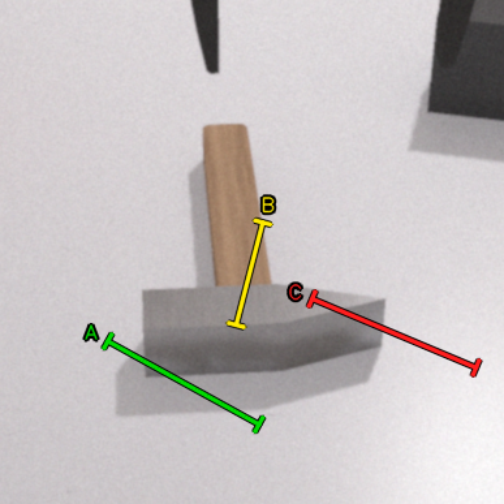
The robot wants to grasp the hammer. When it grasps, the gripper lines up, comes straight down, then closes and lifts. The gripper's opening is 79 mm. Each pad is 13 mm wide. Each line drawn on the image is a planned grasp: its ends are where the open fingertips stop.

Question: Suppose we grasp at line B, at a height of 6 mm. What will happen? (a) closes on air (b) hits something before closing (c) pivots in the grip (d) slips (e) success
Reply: b
